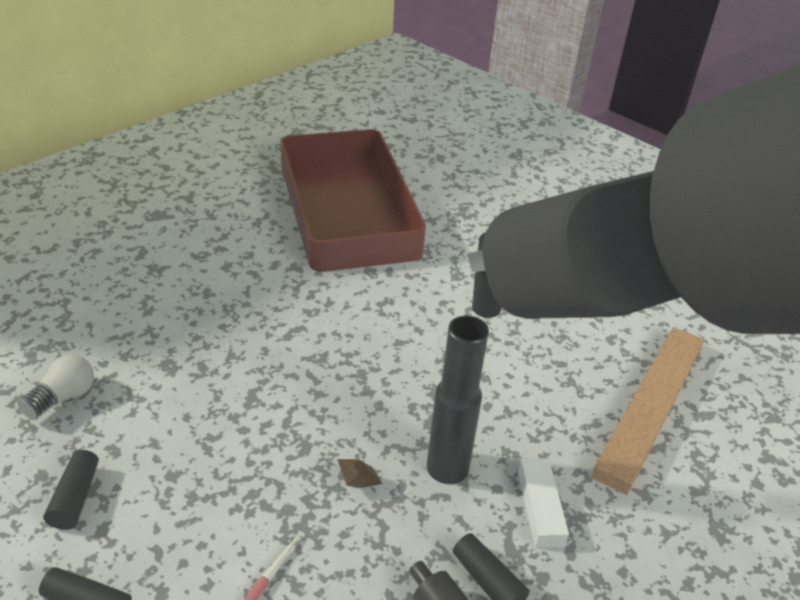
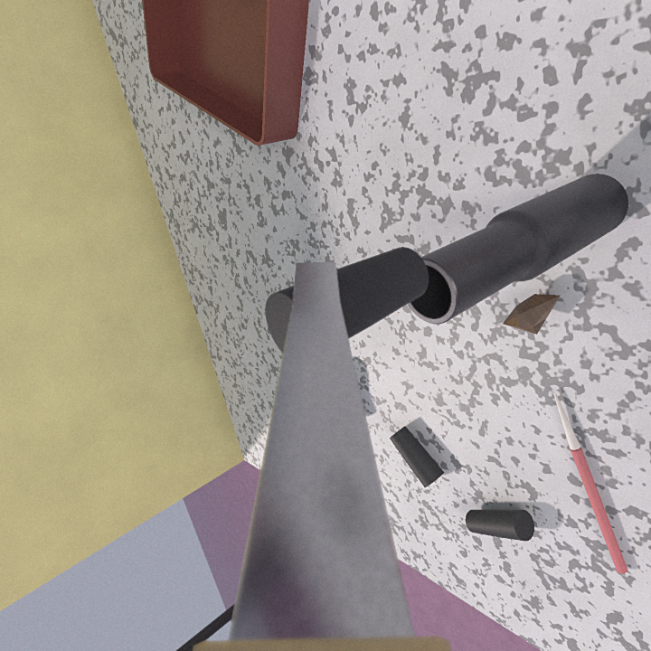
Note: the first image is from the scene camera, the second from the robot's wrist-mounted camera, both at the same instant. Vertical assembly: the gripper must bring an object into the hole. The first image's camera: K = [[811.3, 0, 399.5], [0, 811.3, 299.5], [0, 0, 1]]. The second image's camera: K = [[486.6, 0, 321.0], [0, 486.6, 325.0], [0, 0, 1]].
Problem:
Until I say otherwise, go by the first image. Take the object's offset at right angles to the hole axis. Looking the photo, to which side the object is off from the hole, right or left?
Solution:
Right
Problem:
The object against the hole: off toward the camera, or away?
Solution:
away
